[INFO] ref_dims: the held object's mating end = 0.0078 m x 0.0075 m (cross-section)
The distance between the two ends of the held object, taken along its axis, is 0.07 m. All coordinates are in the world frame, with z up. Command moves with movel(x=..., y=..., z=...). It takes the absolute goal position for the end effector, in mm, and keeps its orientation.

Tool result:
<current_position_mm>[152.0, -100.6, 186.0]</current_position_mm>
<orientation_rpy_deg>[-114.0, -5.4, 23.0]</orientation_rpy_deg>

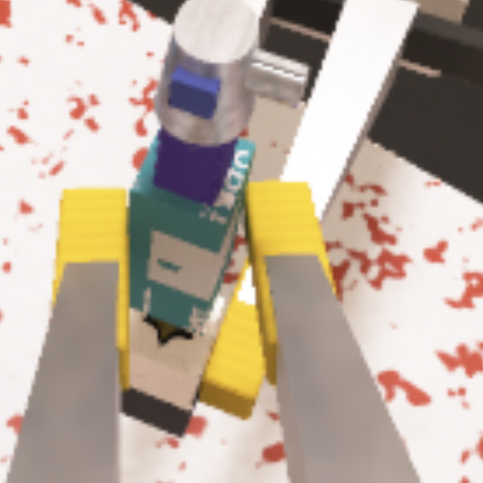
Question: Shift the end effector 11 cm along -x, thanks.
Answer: movel(x=42.0, y=-100.6, z=186.0)
